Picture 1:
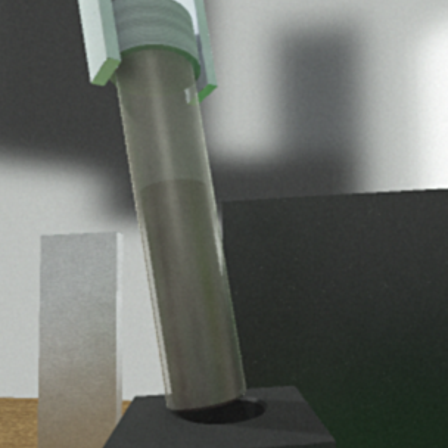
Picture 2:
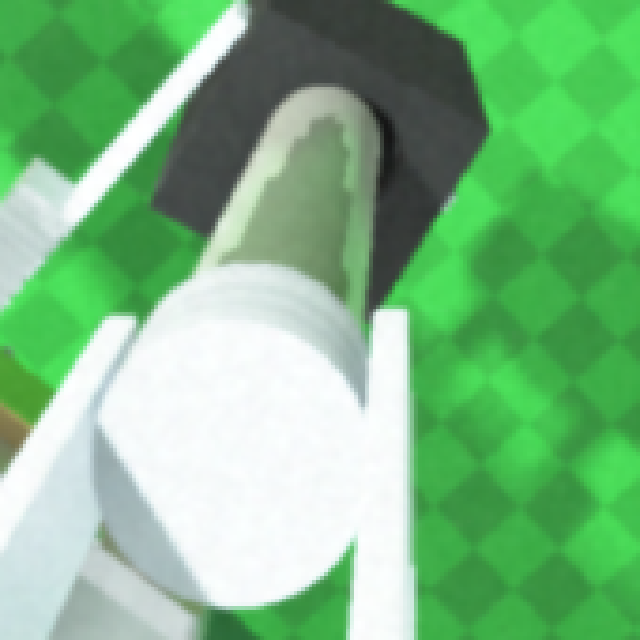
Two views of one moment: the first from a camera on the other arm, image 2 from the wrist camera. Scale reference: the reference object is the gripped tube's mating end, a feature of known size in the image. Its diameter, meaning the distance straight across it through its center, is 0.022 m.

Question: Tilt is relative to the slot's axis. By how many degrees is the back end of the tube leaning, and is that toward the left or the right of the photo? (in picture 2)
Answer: 4°, toward the left.

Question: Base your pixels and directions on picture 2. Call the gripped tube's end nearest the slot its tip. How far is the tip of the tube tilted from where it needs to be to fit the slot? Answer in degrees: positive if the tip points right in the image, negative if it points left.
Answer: +4°

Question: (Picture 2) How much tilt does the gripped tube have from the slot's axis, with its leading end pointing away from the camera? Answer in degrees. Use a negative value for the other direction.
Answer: 9

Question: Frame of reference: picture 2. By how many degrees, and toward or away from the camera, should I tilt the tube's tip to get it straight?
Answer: 9 degrees, toward the camera.

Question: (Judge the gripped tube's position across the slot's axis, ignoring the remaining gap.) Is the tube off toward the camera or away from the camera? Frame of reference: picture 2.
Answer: toward the camera

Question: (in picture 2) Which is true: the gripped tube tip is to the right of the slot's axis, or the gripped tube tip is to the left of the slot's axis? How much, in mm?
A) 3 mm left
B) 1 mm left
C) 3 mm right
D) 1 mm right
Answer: A

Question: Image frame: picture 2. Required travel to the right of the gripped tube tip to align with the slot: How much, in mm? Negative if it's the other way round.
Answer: 3

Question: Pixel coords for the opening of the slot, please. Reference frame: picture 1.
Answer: [223, 408]

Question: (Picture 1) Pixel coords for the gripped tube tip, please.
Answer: [208, 401]

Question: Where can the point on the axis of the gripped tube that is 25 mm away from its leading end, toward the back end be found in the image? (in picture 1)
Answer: [193, 312]

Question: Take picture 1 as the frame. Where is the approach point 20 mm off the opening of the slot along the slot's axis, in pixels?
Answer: [221, 336]

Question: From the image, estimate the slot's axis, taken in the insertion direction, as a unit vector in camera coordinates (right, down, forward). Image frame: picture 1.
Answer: [0.02, 1.00, 0.03]

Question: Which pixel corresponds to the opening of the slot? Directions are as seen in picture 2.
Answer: [340, 153]

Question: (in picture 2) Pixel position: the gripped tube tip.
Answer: [323, 141]

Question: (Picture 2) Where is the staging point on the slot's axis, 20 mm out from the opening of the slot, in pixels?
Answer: [339, 202]

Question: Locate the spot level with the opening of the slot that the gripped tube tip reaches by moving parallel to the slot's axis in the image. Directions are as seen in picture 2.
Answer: [324, 137]

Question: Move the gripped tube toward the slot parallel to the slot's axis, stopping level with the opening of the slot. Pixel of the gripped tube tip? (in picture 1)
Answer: [208, 408]

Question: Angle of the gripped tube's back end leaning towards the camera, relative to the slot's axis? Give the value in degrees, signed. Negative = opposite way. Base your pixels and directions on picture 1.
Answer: -6

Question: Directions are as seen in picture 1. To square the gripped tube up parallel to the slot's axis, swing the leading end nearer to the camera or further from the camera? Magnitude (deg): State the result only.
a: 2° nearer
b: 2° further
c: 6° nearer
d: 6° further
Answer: d
